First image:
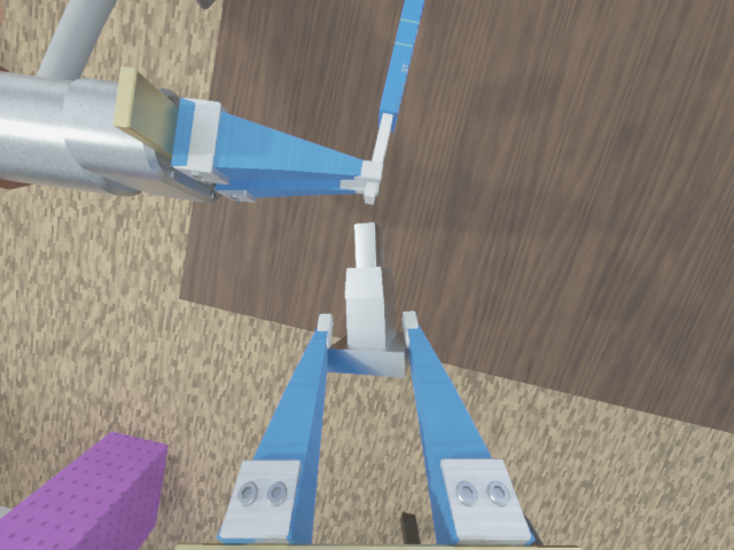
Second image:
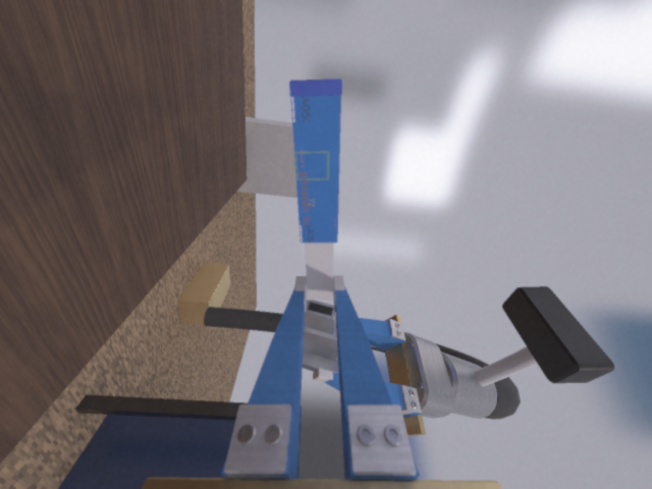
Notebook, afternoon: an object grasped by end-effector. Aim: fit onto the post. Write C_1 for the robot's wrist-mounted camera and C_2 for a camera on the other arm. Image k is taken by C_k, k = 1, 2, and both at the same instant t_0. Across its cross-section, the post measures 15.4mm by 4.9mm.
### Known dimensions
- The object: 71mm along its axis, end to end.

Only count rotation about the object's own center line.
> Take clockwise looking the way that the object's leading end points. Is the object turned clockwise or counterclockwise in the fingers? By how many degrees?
counterclockwise, 15°
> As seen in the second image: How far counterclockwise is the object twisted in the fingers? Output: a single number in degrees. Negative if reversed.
-15
